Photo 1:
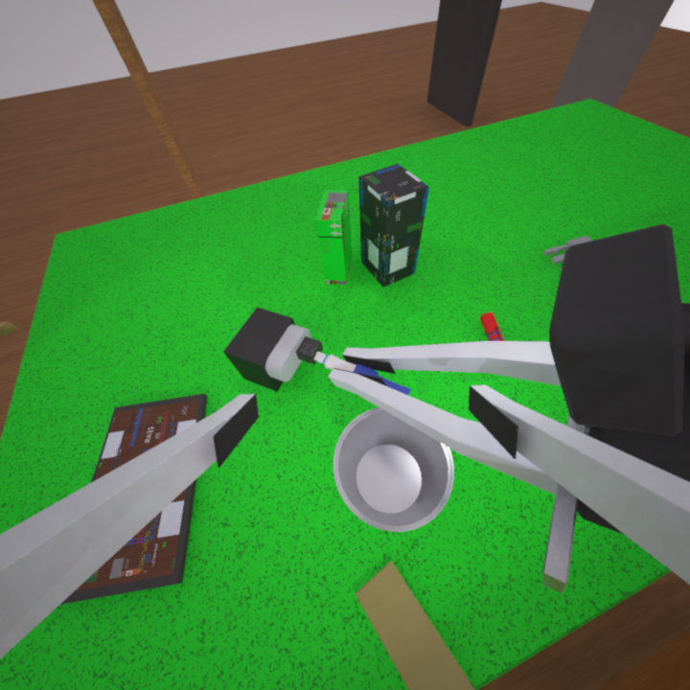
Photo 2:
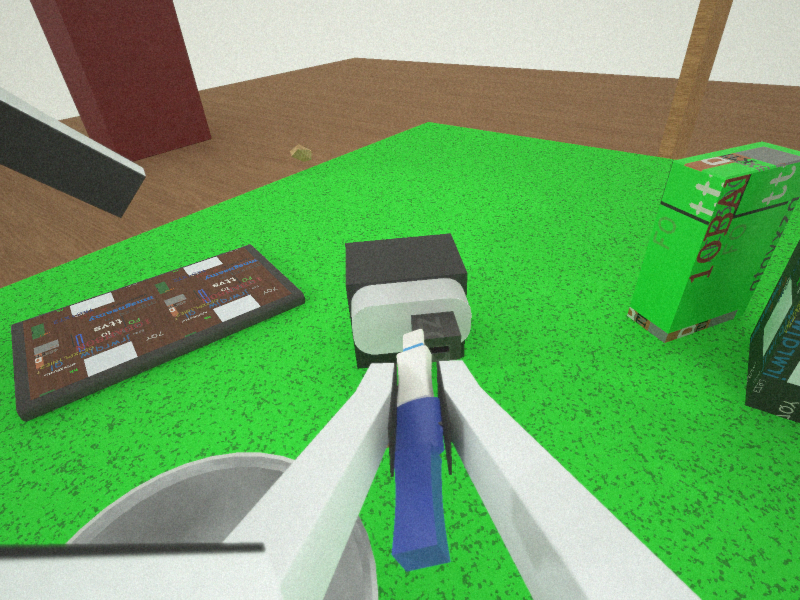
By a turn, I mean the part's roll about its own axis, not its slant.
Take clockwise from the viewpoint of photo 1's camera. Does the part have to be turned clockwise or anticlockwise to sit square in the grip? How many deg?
clockwise, 21.1 deg
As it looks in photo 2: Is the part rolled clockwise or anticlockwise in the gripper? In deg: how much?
anticlockwise, 21.1 deg
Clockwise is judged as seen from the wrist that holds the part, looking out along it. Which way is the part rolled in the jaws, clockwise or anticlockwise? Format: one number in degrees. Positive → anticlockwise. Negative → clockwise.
21.1
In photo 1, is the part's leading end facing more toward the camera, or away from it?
away
